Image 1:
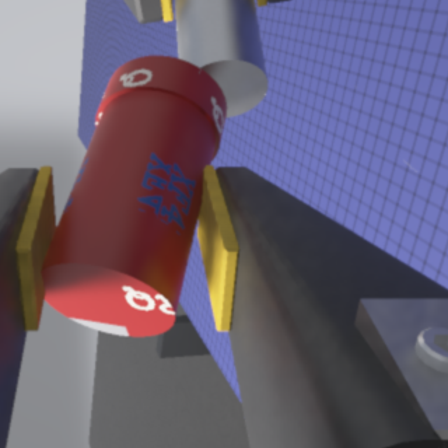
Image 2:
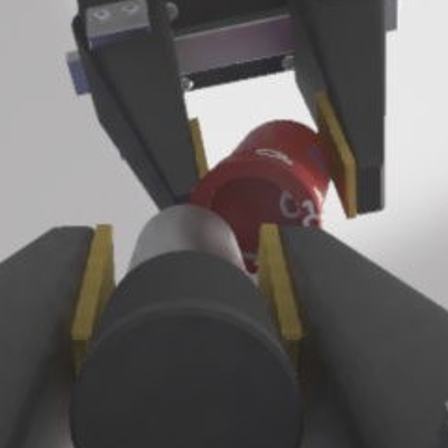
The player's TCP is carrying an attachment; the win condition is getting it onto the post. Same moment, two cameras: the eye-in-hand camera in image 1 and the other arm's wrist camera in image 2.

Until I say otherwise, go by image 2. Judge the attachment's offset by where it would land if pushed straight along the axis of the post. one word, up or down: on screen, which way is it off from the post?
up
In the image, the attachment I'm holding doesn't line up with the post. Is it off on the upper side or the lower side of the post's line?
upper
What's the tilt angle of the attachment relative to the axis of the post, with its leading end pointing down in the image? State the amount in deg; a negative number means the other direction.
7.9
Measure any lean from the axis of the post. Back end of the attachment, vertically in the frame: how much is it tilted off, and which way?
7.9°, up
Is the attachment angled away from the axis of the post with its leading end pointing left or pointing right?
left
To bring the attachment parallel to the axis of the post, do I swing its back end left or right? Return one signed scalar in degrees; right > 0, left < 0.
-13.4
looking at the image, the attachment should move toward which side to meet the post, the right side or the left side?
the left side
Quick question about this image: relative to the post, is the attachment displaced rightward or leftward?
It's displaced rightward.
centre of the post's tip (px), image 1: x=224, y=90
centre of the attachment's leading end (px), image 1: x=166, y=103
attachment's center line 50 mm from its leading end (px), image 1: x=105, y=297
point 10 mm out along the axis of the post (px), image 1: x=227, y=125
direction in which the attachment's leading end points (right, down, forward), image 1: [0.26, -0.79, 0.56]
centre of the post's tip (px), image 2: x=186, y=255
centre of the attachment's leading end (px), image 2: x=251, y=226
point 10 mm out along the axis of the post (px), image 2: x=186, y=246
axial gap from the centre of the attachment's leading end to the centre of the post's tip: 5.5 mm
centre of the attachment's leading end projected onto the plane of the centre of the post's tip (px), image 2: x=253, y=230
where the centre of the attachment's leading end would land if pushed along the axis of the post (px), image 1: x=165, y=84
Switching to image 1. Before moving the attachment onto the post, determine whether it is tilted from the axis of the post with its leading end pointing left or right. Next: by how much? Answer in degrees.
right, 13.8°
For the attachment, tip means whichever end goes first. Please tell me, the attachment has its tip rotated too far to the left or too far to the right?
Too far to the right.
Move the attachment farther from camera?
Yes
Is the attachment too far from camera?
No
